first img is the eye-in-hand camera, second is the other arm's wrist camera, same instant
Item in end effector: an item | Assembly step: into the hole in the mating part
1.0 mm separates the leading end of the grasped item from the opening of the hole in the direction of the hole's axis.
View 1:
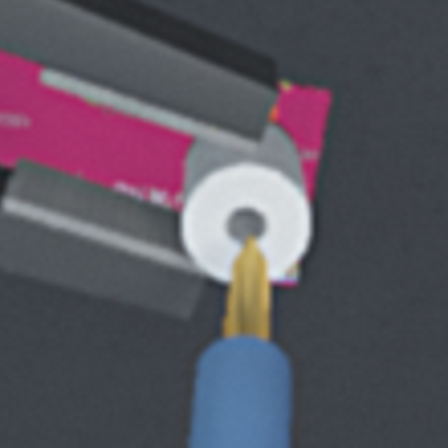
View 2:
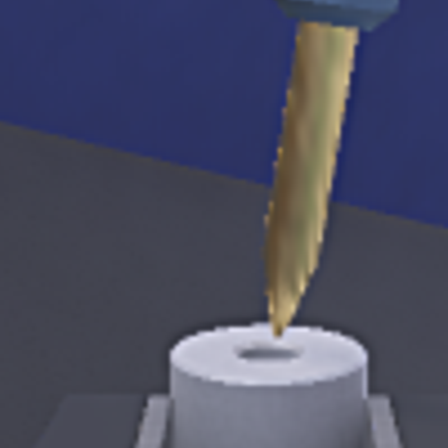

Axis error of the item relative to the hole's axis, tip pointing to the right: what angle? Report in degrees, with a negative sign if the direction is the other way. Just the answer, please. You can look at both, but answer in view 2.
-9

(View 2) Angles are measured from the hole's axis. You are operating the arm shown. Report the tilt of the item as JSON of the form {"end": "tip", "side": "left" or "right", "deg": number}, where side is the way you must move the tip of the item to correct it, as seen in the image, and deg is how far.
{"end": "tip", "side": "right", "deg": 9}

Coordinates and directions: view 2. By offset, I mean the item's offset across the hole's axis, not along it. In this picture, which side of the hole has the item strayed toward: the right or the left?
It has strayed toward the right.

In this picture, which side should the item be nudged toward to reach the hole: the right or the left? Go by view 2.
It should be nudged toward the left.
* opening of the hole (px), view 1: (246, 227)
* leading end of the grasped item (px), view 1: (252, 236)
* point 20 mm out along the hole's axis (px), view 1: (250, 285)
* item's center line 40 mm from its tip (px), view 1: (242, 407)
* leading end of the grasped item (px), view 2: (276, 337)
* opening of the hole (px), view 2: (268, 350)
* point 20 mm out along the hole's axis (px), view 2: (268, 147)
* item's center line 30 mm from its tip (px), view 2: (327, 33)
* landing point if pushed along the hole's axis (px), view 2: (276, 347)
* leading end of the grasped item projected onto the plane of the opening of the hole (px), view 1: (251, 234)
